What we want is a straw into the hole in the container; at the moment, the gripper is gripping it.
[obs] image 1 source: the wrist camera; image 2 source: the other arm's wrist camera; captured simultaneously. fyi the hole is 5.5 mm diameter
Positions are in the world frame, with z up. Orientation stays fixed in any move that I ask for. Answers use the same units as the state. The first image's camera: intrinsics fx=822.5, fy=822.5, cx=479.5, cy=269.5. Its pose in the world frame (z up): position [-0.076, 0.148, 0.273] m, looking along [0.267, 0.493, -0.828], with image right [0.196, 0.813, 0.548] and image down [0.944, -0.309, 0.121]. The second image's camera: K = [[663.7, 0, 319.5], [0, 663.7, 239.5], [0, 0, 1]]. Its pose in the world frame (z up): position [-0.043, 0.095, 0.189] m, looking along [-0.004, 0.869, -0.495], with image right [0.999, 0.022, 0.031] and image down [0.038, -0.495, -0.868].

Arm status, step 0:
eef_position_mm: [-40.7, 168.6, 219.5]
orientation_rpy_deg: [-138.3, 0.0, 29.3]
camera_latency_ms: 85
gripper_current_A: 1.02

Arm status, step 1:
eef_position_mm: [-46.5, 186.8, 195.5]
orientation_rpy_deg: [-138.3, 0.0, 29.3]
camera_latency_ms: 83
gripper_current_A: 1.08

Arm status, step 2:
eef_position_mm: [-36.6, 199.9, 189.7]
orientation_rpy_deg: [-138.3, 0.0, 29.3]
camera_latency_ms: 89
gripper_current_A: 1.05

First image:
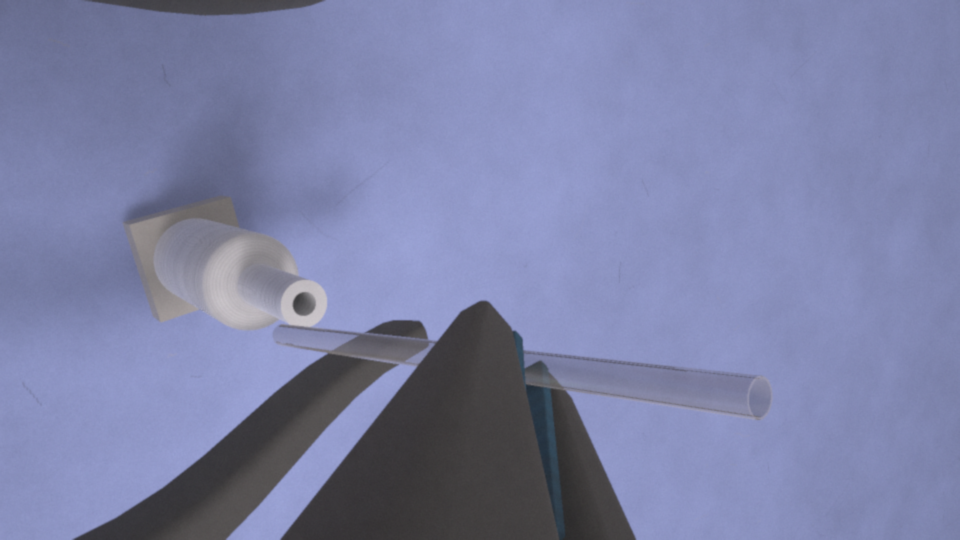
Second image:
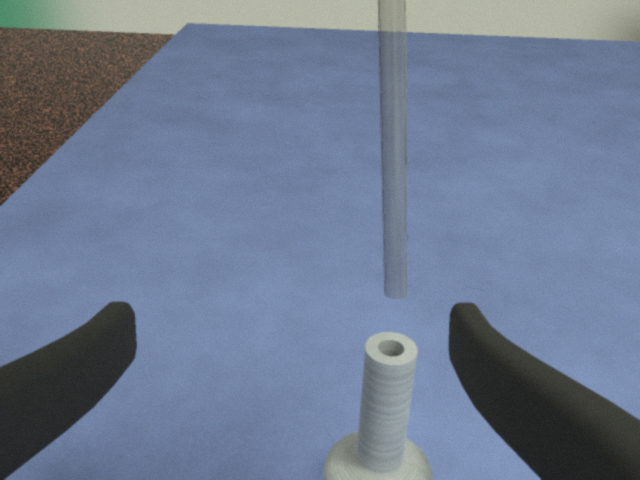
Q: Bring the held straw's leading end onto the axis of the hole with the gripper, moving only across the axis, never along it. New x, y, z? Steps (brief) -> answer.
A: Now at [-36.6, 199.9, 189.7]
Move by [2.0, 13.0, 0.0]
x: -36.6 + 2.0 = -34.6
y: 199.9 + 13.0 = 212.9
z: 189.7 + 0.0 = 189.7
Final answer: [-34.6, 212.9, 189.7]
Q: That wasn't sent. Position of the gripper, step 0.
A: [-40.7, 168.6, 219.5]
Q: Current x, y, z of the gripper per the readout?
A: [-36.6, 199.9, 189.7]
